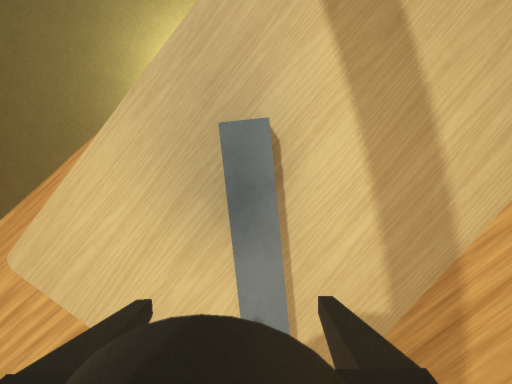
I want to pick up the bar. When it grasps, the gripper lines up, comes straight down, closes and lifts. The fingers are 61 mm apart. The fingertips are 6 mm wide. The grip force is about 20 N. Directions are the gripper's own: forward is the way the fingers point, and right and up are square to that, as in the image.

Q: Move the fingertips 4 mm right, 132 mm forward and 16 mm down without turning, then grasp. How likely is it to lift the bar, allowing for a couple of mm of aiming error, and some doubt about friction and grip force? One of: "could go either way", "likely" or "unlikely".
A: likely
